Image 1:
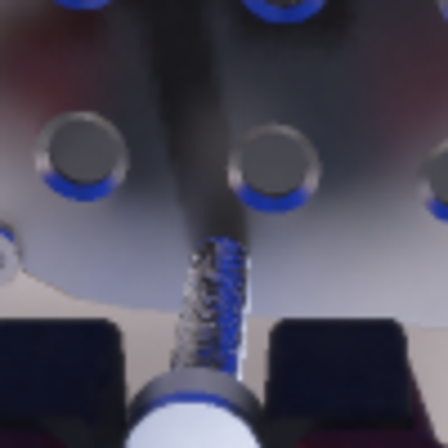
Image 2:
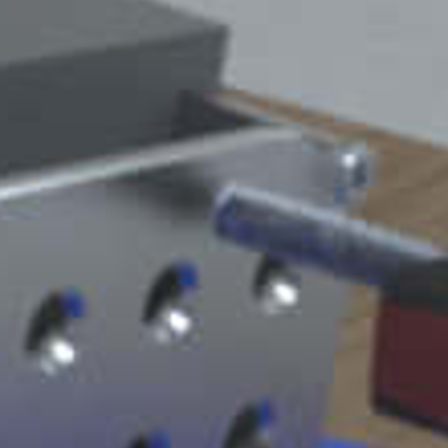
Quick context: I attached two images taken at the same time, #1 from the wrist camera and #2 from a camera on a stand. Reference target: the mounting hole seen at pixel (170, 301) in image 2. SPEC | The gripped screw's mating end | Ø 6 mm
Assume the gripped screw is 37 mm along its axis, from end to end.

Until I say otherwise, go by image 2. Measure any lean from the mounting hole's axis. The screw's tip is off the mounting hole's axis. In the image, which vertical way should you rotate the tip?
Up

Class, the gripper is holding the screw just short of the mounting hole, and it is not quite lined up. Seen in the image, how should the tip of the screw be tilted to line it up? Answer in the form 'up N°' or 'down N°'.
up 3°

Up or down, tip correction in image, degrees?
Up 3°

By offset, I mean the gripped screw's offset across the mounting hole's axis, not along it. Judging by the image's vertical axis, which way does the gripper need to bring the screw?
Down

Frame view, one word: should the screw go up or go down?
down

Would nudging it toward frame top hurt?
Yes

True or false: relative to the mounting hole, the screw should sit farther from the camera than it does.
False
